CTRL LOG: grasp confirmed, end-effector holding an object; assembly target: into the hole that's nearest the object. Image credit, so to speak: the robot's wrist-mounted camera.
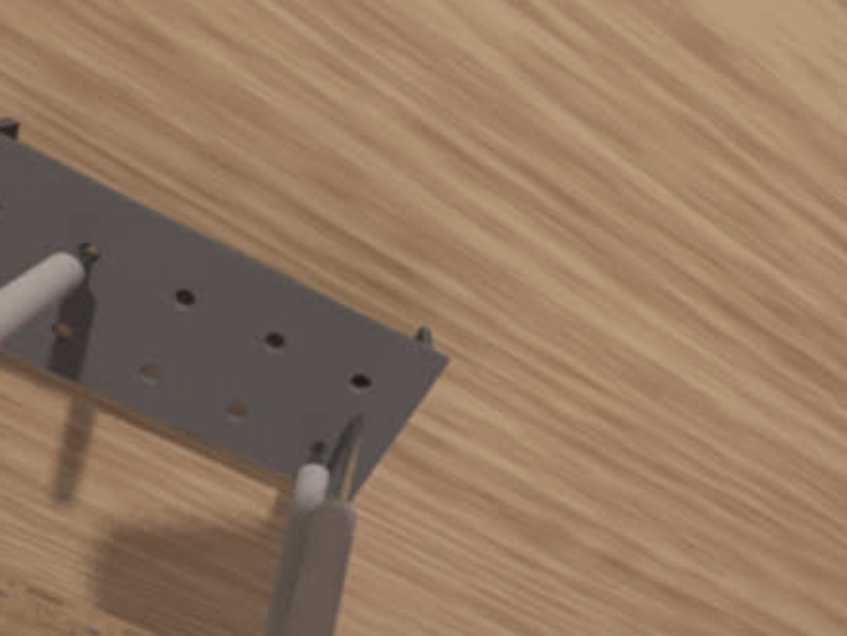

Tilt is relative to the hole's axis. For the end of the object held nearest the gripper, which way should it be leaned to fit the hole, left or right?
right
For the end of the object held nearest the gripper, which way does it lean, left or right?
left
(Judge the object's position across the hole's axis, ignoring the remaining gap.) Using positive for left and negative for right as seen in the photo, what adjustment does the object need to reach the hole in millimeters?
+0.9 mm
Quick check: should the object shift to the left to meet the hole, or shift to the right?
It should shift to the left.
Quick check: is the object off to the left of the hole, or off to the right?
It's off to the right.
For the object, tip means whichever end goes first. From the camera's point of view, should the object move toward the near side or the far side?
Toward the near side.
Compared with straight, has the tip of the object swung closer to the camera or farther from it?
closer
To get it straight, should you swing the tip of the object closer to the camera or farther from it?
farther
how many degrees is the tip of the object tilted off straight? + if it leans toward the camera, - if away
+8°
